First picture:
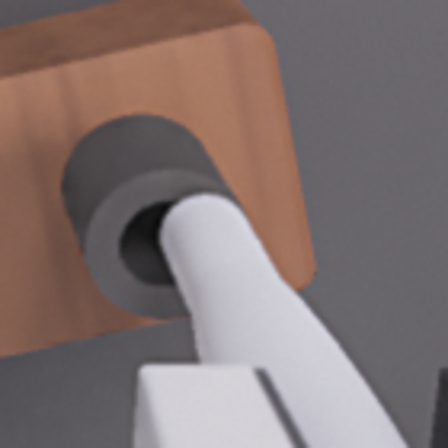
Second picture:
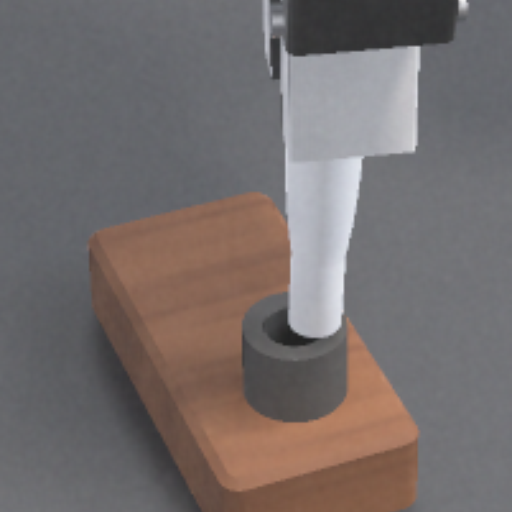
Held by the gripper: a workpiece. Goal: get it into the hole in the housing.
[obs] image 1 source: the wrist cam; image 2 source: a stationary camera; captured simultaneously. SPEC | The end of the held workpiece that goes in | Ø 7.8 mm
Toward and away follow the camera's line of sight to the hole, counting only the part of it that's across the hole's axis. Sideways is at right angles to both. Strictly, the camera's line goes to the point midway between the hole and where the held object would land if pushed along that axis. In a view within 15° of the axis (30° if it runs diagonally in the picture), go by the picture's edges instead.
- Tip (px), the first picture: (203, 233)
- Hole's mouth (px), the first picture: (168, 245)
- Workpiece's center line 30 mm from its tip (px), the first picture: (303, 431)
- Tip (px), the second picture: (314, 322)
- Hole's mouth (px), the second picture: (294, 325)
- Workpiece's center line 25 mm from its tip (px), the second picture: (322, 179)
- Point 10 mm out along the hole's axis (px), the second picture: (294, 272)
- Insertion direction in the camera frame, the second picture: [-0.02, 0.78, 0.62]
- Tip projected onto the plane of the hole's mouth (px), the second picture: (314, 334)
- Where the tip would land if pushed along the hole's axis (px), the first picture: (196, 220)
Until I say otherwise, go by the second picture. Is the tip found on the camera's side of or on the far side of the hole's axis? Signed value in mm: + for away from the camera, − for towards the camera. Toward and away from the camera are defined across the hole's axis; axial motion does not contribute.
-2
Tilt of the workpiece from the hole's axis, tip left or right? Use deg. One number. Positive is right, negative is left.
-3
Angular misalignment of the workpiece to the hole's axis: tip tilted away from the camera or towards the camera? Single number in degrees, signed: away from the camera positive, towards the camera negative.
-3
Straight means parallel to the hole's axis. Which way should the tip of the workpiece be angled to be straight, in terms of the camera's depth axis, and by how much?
Away from the camera, 3°
